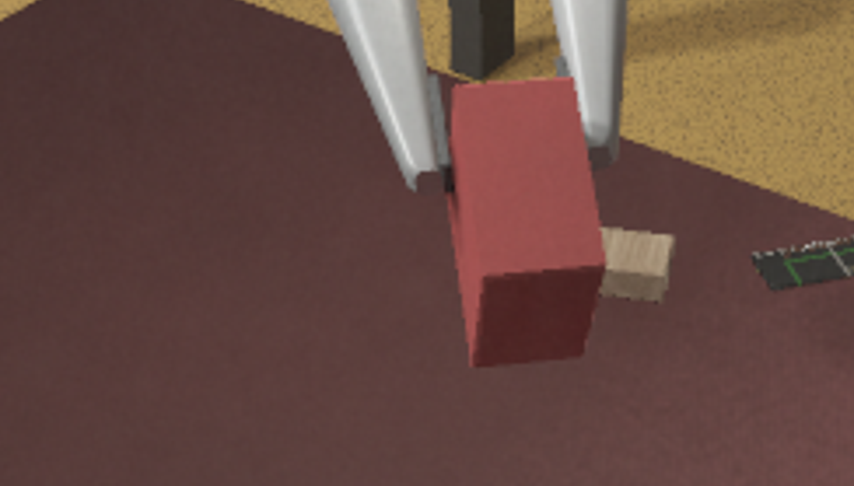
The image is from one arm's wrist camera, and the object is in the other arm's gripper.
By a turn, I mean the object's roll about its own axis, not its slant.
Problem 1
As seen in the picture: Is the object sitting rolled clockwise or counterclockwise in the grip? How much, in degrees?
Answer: 7° clockwise
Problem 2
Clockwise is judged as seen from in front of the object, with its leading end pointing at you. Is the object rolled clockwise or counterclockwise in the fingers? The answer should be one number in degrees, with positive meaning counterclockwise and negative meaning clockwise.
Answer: -7
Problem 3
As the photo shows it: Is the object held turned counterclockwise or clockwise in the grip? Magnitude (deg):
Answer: 7° clockwise
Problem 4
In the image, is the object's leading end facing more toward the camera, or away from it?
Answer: Toward
